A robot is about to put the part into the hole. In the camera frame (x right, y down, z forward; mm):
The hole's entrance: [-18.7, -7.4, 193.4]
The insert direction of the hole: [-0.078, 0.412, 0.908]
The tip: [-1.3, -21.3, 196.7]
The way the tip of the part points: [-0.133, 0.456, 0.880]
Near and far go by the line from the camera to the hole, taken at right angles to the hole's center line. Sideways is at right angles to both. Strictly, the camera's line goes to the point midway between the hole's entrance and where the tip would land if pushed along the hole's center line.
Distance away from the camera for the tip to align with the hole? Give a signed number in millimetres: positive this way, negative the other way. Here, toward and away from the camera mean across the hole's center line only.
-15

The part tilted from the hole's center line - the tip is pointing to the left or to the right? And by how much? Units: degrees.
Left, 3 degrees

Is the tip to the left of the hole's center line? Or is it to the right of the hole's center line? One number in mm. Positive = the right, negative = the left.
17

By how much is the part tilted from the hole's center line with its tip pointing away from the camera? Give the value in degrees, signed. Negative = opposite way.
-3
